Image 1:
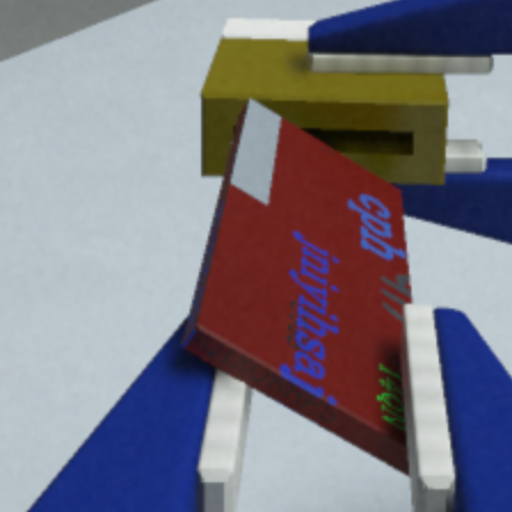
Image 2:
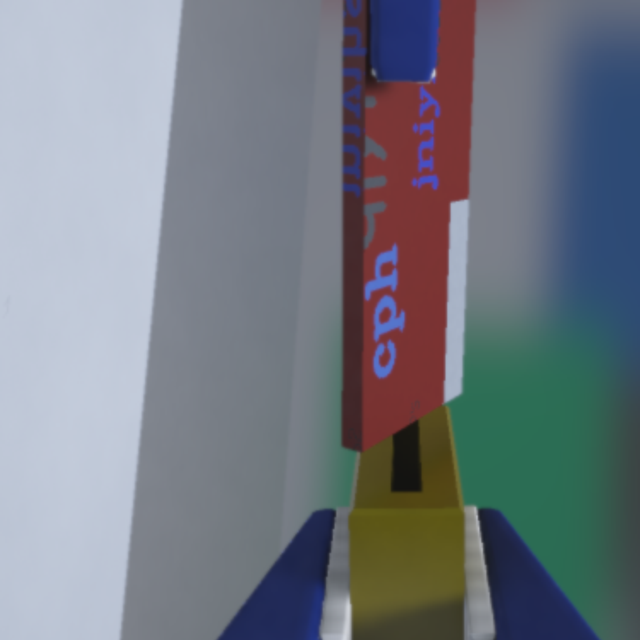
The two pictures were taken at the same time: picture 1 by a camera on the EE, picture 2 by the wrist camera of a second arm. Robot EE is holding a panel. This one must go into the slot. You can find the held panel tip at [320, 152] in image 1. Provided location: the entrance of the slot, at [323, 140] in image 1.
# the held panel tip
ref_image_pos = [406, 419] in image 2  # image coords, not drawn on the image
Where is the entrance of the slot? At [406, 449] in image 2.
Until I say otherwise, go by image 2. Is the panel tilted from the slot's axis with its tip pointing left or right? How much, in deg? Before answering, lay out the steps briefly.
Tip at [406, 419]
20 mm back along its center line: [411, 202]
If it were straight, that would be at [405, 202]
The difference has a component of 6.0 px right
At about 11.51 px/mm, that's 6.0 / 11.51 = 0.5 mm
Its tail end leans asin(0.5 / 20) = 1° that way, so its tip points left
So: 1° left
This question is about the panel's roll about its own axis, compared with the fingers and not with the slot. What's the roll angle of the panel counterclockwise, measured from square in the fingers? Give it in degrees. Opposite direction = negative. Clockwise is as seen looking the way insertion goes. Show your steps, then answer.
Across its tip, its midline runs from [396, 417] to [416, 421]
Square in the fingers, that would run from [395, 419] to [418, 419]
So it's rolled about 32° clockwise
So: -32
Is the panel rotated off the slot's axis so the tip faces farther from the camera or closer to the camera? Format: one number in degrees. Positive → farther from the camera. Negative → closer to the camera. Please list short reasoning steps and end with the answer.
If it were straight, the panel would be seen about 69° from end-on
It's seen about 68° from end-on
Its tail end leans 69 - 68 = 1° closer to the camera, so its tip points farther from the camera
So: +1
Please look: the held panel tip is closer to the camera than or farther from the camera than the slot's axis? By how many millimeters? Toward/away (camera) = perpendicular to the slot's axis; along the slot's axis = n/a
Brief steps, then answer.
Image 2: tip at [406, 419], slot at [406, 449]
Image 1: tip at [320, 152], slot at [323, 140]
Let g be the gap along the axis, d the offset away from image 2's camera, and s the offset to the right in image 2
s ≈ 0.1 mm
In image 2 it looks 2.7 mm out along the axis: 0.92 g + 0.39 d = 2.7
In image 1 it looks -0.2 mm across the axis (right is positive): -1.0 d - 0.06 s = -0.2
Solving: g = 2.9 mm, d = 0.2 mm
So: 0.2 mm farther
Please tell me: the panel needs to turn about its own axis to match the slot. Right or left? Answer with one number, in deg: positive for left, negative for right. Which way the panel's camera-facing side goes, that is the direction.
-32
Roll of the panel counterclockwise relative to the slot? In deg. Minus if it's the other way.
-32
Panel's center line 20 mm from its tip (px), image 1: [314, 249]
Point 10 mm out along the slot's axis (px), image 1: [319, 185]
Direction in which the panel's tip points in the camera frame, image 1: [0.01, -0.29, 0.96]
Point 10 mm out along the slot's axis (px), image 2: [405, 345]
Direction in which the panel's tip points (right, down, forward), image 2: [-0.02, 0.97, 0.24]
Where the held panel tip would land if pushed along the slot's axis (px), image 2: [406, 448]
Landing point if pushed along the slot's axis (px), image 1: [321, 140]
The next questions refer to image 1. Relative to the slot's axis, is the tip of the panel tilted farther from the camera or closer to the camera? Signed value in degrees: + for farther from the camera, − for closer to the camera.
+2
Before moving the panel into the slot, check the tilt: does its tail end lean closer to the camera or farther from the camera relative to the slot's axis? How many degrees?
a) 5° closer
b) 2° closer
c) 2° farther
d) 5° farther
b
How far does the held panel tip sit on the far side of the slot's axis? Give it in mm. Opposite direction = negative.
0.0
